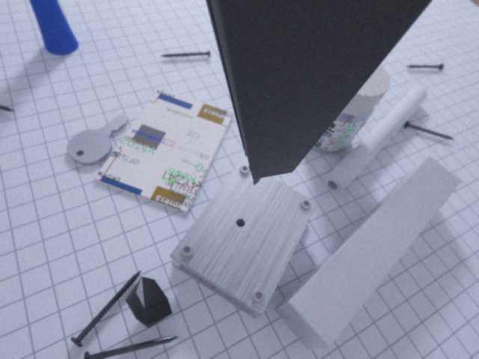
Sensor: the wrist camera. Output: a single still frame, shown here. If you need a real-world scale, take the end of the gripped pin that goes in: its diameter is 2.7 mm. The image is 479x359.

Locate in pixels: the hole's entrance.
(240, 222)
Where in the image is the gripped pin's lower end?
(253, 185)
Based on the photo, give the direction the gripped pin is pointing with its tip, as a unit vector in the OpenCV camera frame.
[-0.21, 0.53, 0.83]
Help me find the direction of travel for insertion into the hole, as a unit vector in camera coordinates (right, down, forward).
[-0.15, 0.50, 0.85]
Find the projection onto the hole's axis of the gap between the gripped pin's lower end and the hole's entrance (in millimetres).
37.6
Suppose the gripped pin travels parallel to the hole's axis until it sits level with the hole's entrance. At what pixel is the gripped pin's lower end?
(240, 221)
